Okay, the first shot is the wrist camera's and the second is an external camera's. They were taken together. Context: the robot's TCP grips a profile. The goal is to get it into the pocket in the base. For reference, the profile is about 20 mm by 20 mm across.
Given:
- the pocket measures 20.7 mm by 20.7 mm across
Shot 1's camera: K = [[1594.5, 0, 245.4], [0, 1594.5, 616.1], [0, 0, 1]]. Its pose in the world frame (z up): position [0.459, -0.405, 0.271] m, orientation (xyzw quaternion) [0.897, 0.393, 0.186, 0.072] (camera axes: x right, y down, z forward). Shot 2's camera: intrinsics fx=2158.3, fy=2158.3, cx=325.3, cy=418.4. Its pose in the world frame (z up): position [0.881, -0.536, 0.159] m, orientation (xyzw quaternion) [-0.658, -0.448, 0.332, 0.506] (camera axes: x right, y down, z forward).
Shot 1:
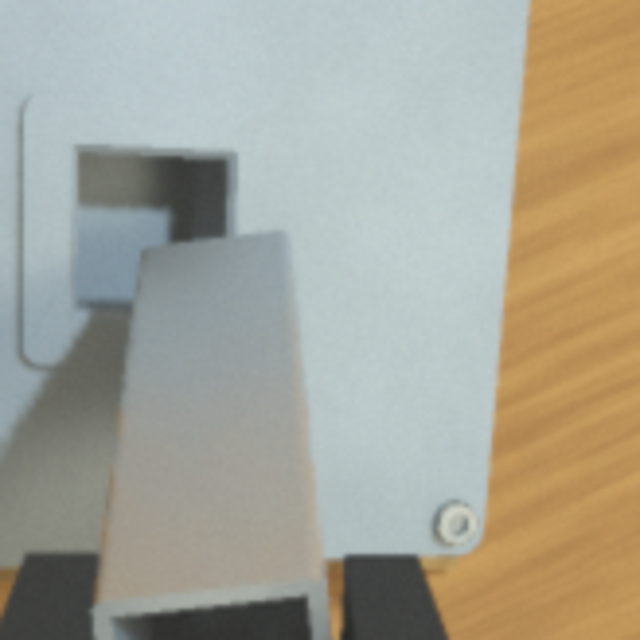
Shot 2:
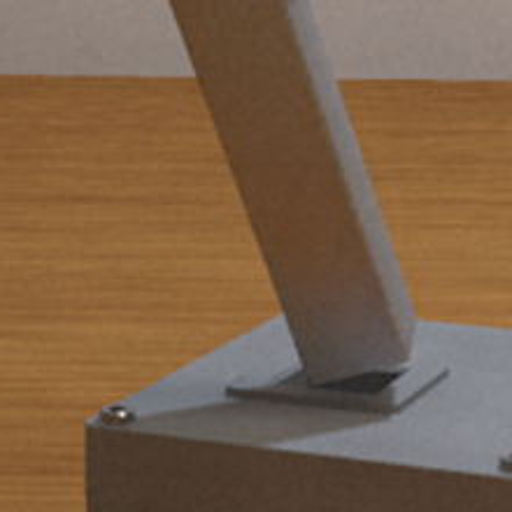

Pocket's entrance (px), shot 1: (154,235)
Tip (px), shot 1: (223,310)
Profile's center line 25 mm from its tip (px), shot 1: (223,386)
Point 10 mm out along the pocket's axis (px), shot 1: (171,239)
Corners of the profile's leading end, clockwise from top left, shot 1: (138,247), (289,228), (305,369), (161,387)
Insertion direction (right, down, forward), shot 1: [-0.28, -0.28, 0.92]
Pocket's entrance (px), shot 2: (339,375)
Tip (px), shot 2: (363,350)
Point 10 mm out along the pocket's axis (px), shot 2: (340,325)
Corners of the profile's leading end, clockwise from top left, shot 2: (320,340), (417,316), (408,362), (307,386)
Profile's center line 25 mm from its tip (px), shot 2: (322,234)
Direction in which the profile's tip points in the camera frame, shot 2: [0.31, 0.85, 0.42]
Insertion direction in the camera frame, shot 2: [-0.02, 0.96, 0.27]
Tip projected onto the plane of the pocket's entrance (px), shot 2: (362,390)
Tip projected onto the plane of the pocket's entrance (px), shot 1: (208,304)
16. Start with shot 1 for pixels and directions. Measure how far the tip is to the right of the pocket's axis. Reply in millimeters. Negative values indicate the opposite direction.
7.6
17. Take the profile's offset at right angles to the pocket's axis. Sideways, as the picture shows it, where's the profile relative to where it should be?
Too far right
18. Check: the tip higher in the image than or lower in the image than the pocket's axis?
Lower
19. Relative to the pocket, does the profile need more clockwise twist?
Yes.
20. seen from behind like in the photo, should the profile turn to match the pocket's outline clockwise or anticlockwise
clockwise
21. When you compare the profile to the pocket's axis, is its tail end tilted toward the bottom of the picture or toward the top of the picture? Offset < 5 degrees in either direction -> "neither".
Down
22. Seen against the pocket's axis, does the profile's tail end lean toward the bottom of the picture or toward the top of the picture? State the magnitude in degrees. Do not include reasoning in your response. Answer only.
Down, 15 degrees
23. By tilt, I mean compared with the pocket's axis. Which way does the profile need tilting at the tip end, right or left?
Left
